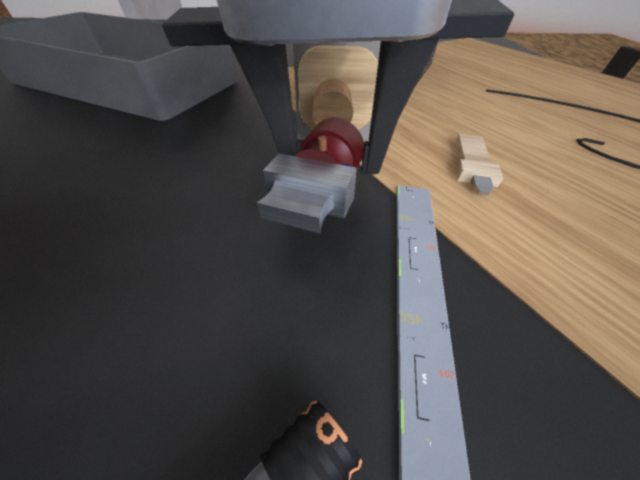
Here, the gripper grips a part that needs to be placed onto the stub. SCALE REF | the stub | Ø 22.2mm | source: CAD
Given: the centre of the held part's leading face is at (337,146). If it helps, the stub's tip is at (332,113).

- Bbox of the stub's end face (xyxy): [312, 91, 353, 133]
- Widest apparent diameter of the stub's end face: 42 px
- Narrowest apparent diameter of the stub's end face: 41 px
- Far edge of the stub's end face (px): (333,133)
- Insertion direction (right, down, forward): [0.03, -0.76, 0.65]
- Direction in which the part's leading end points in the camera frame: [0.36, -0.69, 0.63]
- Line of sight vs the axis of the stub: 23°
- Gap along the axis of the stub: 23.5 mm
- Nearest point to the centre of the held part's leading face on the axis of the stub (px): (332,135)
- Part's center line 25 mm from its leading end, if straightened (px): (338,176)
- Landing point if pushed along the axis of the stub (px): (336,124)
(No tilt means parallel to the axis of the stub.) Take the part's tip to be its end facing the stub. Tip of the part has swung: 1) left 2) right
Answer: 2
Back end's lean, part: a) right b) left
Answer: b
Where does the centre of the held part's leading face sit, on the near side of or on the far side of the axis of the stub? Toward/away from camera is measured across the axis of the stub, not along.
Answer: Far side
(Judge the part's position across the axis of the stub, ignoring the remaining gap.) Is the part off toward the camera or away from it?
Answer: away
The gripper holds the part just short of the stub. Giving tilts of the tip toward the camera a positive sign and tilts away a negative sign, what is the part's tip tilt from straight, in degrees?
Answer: -3°
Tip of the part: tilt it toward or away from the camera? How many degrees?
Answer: Toward, 3°
